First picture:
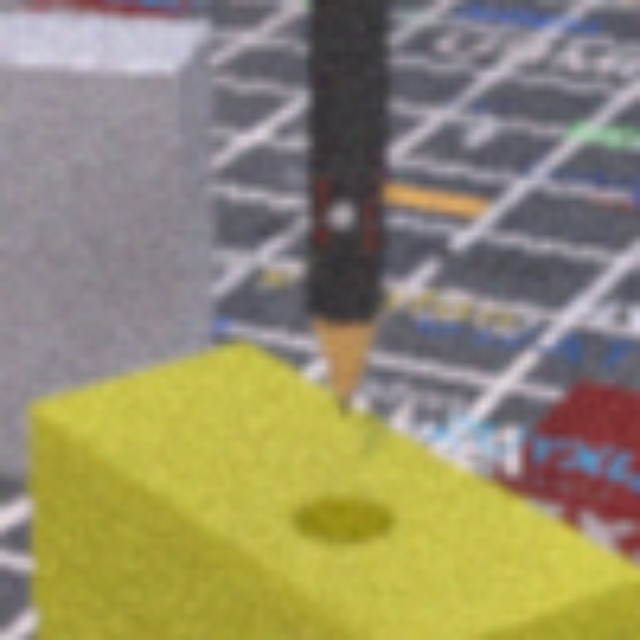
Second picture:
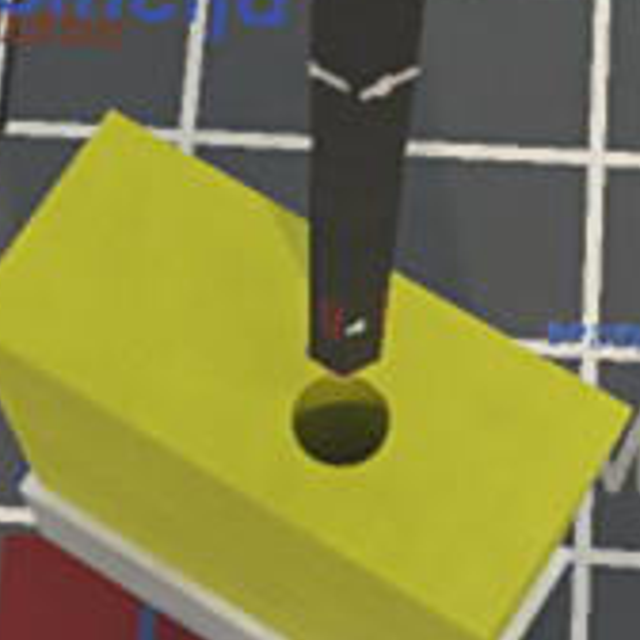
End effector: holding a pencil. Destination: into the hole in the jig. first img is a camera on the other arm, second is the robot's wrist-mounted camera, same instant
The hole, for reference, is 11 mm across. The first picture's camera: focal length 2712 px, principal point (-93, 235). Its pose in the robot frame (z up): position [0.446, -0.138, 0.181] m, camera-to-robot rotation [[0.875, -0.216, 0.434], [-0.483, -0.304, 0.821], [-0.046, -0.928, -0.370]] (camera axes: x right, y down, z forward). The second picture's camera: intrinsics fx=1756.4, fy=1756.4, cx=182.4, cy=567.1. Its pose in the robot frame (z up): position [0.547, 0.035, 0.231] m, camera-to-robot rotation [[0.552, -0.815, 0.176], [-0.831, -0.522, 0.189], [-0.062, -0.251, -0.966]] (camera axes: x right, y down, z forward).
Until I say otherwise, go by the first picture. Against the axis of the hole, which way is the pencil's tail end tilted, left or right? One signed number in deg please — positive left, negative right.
0

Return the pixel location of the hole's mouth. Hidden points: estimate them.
(344, 519)

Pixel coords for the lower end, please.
(344, 416)

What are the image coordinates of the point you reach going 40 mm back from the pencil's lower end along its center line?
(348, 48)

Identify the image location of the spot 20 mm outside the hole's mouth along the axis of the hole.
(346, 346)

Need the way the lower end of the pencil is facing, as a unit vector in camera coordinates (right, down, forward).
[0.05, 0.93, 0.37]

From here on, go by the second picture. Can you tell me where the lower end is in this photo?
(342, 381)

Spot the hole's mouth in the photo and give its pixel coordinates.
(340, 420)

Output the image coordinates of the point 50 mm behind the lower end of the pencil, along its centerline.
(357, 152)

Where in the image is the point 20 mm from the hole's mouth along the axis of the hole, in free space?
(345, 353)

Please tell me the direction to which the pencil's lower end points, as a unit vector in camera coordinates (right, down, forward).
[0.06, 0.25, 0.97]

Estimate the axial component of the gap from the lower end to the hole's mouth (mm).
12 mm

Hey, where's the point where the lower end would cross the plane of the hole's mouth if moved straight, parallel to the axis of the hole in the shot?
(339, 419)

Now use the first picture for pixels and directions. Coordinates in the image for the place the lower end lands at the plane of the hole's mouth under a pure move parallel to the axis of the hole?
(343, 519)
